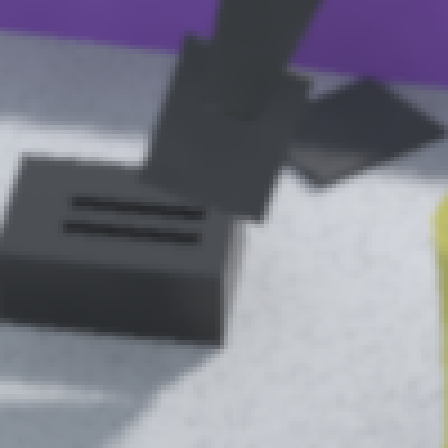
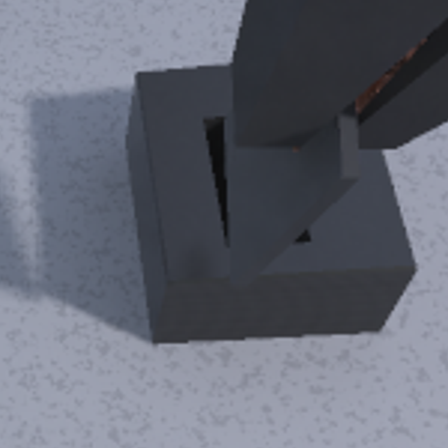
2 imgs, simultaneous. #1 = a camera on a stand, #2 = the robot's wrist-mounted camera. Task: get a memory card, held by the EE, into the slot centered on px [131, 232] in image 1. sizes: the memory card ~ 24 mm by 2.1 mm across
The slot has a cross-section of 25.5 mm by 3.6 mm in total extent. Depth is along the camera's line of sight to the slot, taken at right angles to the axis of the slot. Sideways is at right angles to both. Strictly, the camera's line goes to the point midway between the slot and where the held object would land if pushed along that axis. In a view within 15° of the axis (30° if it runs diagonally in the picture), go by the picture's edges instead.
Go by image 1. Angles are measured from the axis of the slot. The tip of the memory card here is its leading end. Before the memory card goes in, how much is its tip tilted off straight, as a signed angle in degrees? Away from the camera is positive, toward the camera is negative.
-4.2°
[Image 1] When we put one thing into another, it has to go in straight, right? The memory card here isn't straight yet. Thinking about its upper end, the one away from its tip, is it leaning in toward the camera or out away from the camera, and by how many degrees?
Out away from the camera, 4.2 degrees.
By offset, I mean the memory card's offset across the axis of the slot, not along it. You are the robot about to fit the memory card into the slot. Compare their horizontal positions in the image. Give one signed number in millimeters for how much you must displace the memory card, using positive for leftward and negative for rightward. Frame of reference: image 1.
+12.7 mm
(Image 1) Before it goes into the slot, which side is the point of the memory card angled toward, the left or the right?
It's angled toward the left.
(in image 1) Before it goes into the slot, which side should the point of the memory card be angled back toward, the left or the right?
It should be angled back toward the right.
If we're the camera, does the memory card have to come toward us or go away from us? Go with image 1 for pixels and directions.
away from us
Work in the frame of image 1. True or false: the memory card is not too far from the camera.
True
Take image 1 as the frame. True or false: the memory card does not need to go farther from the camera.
False
